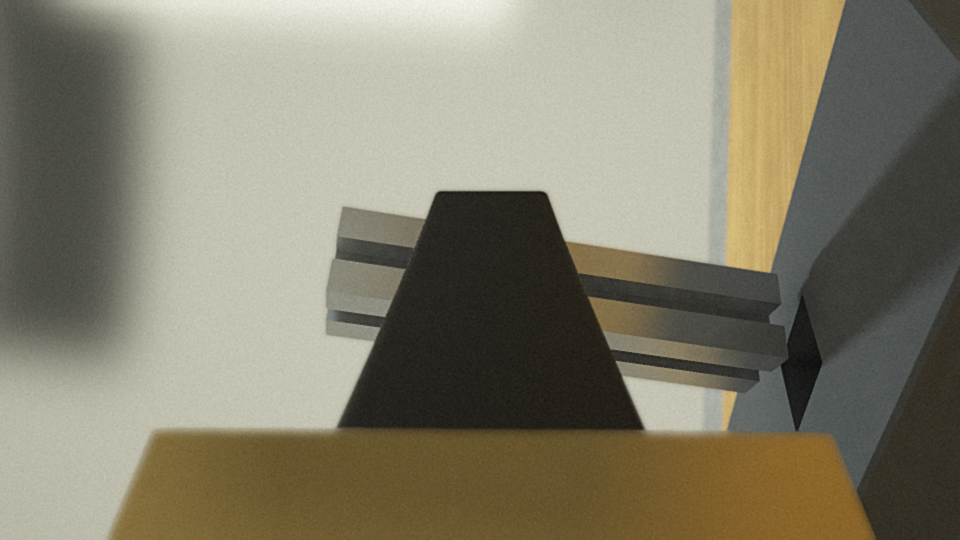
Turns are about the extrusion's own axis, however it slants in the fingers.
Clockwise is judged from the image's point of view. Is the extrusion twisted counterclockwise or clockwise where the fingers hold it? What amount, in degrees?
21° clockwise
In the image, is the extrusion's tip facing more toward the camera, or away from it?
away
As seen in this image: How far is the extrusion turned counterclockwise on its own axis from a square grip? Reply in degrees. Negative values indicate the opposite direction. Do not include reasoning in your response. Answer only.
-21
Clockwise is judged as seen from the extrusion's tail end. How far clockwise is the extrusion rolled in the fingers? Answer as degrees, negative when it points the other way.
21
